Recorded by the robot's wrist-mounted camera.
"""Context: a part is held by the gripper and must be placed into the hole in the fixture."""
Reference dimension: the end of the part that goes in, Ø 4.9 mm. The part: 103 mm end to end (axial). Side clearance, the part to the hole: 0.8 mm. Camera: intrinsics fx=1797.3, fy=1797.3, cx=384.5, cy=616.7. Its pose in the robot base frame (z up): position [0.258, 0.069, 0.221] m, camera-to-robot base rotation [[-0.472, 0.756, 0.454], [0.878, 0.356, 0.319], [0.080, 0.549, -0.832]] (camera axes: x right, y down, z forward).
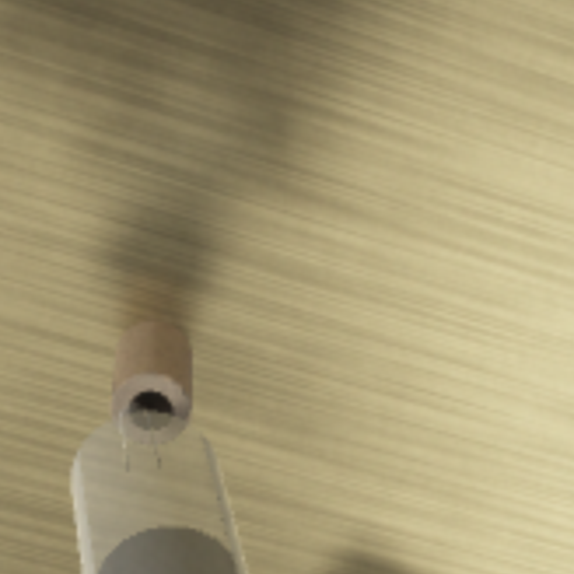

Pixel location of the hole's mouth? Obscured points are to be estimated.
[150, 410]
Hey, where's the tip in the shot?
[133, 415]
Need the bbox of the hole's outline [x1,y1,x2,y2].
[128, 390, 173, 430]
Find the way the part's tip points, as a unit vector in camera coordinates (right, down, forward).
[-0.20, -0.54, 0.82]
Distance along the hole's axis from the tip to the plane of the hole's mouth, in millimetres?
1.0 mm
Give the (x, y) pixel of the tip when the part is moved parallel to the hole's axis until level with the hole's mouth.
[133, 411]
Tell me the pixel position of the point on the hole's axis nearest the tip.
[150, 414]
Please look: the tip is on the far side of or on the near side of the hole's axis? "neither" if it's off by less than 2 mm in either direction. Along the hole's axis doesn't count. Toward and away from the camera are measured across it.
neither
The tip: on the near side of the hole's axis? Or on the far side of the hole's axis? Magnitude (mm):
Far side, 0.4 mm
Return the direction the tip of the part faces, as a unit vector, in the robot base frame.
[0.06, -0.11, -0.99]
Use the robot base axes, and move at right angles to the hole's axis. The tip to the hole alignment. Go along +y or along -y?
+y
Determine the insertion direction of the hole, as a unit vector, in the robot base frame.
[0.00, 0.00, -1.00]
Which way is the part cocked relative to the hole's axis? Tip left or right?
Left
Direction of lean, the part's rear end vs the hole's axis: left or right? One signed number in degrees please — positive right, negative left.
+7
